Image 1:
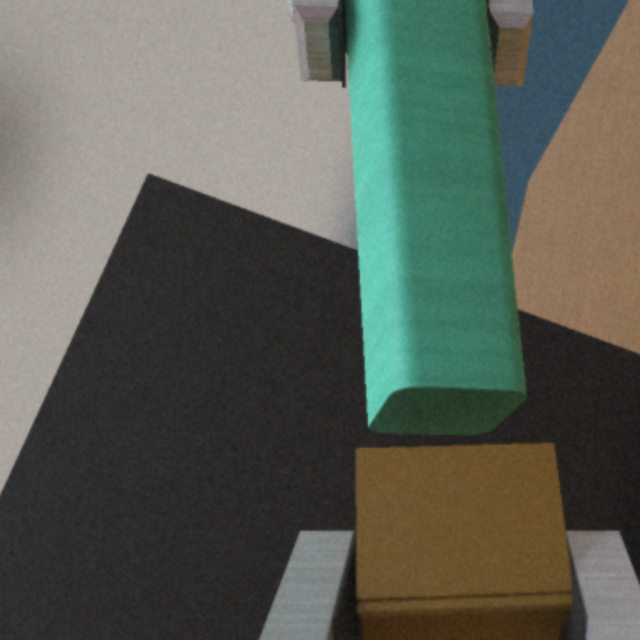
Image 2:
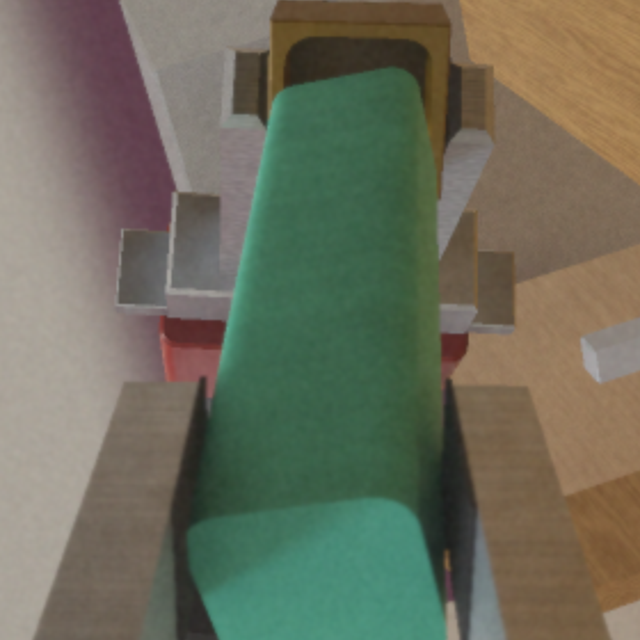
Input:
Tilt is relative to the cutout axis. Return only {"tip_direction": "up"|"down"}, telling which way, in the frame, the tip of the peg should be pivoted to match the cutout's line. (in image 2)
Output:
{"tip_direction": "down"}
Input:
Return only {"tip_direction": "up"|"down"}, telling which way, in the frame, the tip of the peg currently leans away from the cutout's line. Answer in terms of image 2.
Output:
{"tip_direction": "up"}
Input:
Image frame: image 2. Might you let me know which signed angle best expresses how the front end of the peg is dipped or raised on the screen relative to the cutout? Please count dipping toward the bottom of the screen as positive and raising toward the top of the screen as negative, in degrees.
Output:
-14.6°
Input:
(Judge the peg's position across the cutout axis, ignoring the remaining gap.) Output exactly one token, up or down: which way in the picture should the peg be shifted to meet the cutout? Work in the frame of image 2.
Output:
up
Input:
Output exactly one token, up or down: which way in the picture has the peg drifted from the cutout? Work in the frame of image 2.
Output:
down
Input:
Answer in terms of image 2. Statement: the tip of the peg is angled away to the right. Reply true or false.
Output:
true
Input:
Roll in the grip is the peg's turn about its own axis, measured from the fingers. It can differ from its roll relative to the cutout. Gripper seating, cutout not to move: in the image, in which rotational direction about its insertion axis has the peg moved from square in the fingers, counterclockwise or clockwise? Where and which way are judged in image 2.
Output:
Counterclockwise
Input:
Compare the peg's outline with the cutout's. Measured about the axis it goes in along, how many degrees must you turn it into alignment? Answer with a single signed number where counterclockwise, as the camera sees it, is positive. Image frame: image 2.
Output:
-14.1 degrees
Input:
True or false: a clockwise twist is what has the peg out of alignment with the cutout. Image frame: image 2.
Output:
False
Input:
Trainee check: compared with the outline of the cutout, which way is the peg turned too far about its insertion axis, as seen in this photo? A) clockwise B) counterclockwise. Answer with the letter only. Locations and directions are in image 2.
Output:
B
